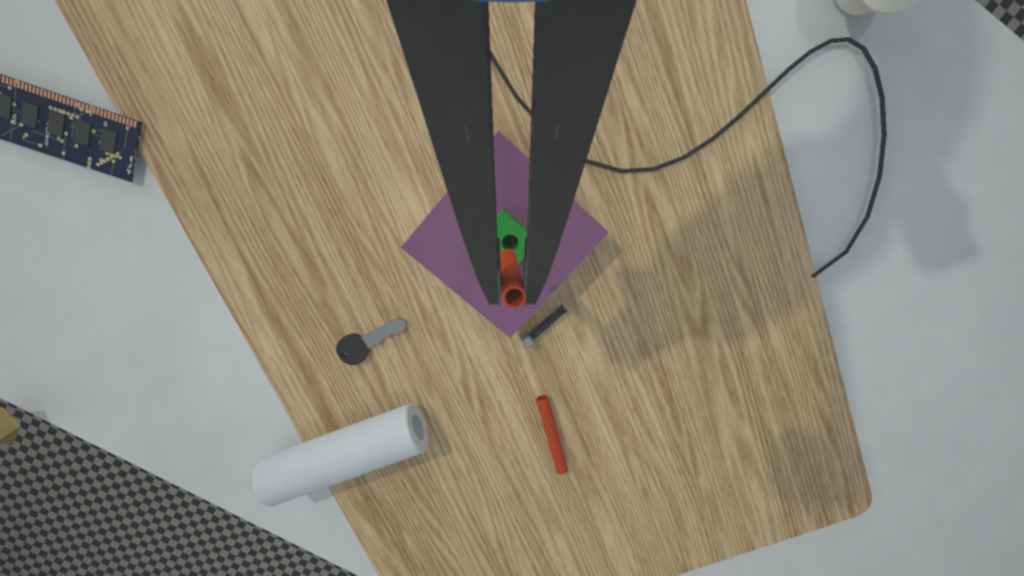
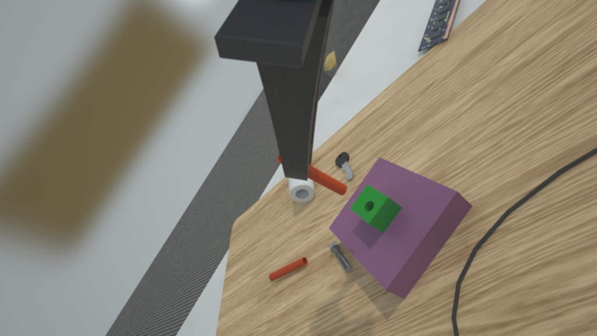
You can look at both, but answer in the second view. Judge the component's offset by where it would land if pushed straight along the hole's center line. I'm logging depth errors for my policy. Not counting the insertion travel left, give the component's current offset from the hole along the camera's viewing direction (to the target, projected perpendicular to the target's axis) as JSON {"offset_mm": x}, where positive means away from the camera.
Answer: {"offset_mm": 2.7}
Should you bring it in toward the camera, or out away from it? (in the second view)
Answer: In toward the camera
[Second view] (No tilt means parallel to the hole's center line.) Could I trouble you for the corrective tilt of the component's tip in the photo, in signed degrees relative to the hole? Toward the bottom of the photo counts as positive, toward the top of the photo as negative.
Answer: +5°
